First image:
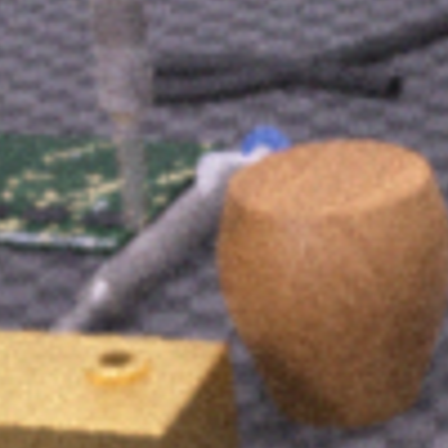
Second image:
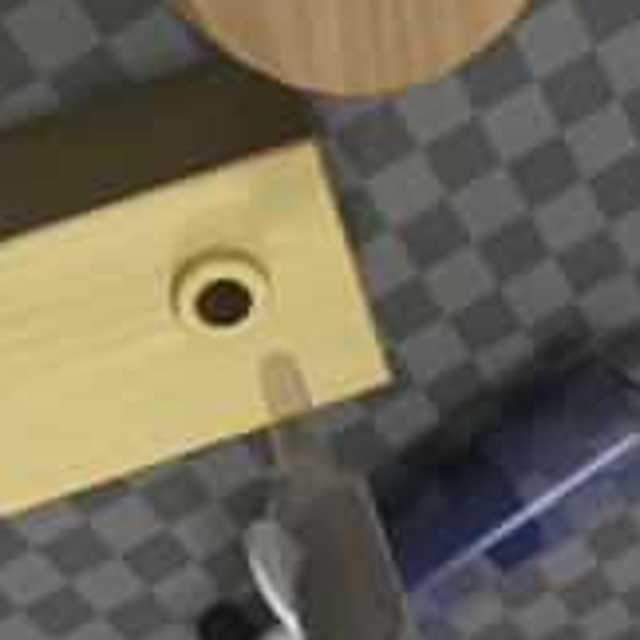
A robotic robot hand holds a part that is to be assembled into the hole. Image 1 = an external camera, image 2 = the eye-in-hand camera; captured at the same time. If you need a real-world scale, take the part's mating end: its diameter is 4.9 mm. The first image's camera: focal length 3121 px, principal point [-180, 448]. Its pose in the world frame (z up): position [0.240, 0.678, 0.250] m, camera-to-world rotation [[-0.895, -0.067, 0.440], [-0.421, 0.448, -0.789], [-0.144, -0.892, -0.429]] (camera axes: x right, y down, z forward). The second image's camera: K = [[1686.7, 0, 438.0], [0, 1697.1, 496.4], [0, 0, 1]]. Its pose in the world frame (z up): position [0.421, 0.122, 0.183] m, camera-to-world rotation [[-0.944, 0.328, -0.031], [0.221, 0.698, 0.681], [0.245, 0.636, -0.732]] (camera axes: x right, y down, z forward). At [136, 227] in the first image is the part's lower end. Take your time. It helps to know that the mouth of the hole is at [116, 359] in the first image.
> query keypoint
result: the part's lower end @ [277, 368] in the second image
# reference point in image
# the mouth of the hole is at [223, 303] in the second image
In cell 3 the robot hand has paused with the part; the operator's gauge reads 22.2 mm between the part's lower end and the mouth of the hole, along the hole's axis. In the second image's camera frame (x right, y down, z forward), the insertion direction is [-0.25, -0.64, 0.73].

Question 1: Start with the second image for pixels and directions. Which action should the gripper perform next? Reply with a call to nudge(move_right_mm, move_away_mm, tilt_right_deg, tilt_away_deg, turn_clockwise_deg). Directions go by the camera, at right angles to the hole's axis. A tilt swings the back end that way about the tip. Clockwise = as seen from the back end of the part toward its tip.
nudge(-3.5, 6.2, 0, 3, 0)
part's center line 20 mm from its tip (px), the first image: [127, 113]
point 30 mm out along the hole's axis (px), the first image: [97, 196]
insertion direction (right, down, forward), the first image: [0.14, 0.89, 0.43]
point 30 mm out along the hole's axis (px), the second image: [270, 474]
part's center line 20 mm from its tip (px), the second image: [314, 490]
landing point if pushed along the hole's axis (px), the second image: [241, 249]
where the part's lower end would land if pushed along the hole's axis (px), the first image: [150, 346]
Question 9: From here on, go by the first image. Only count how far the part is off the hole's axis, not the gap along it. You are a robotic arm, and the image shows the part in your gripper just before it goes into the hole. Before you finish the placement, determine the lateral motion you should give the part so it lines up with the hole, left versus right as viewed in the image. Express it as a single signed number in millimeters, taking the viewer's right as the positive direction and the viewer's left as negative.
-5.9 mm
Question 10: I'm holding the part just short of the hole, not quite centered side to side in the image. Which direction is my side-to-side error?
Rightward.
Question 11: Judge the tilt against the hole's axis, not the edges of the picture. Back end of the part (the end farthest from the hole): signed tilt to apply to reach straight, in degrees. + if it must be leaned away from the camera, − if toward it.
-2.7°
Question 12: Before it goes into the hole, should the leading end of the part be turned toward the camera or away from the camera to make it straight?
away
